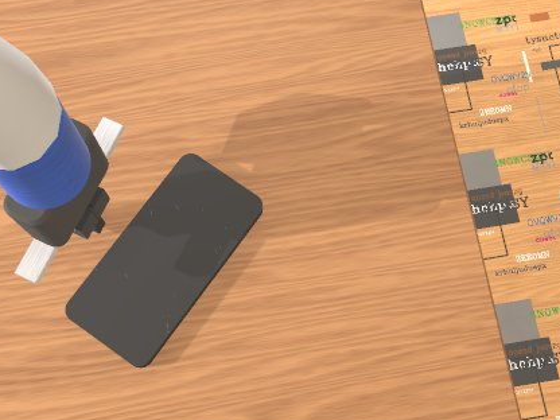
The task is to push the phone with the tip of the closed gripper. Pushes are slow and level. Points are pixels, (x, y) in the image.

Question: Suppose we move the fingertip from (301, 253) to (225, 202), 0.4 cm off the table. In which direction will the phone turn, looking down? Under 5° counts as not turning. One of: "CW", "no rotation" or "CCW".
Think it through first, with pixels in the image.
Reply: In the image, it goes mostly left.
The center of mass is at (166, 258).
The push's line passes above the center of mass.
Pushing left, above the center of mass, turns it counterclockwise.
Answer: CCW
